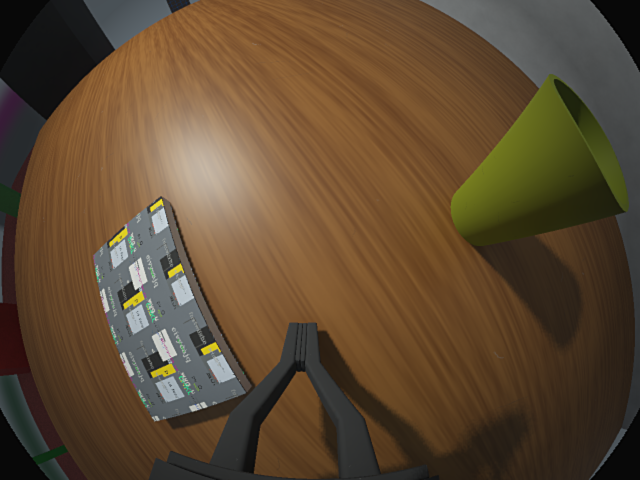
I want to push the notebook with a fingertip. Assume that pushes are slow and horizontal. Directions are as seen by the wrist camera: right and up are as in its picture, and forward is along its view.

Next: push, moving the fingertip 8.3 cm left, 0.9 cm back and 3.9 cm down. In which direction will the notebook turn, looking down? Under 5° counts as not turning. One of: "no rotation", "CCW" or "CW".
CW
